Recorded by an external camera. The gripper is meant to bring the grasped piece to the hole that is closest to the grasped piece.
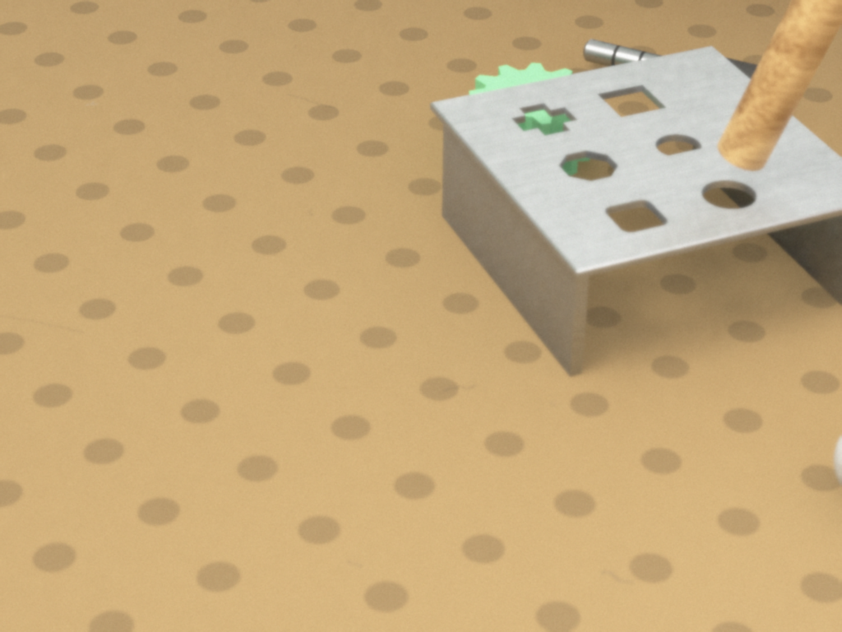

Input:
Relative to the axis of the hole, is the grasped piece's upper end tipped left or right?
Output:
Right
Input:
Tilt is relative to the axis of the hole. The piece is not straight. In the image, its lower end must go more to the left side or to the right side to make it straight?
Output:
right
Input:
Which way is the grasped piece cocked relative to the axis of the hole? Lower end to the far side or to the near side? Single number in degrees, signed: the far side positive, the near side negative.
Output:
2.3
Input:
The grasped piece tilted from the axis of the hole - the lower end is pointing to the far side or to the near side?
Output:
Far side
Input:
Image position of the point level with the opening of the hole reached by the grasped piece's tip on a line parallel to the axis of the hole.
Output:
(738, 182)
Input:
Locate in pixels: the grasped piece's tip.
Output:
(741, 154)
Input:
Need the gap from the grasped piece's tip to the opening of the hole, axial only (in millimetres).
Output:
7.4 mm
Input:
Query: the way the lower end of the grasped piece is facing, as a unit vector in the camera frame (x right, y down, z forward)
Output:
[-0.30, 0.72, 0.63]
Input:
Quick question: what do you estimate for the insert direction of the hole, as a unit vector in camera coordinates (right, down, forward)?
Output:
[-0.01, 0.81, 0.58]
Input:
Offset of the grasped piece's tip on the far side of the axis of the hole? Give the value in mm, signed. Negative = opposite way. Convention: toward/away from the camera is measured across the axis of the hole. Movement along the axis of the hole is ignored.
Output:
5.6
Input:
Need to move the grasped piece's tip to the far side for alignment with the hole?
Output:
No
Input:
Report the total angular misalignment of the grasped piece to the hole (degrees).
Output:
18.2°
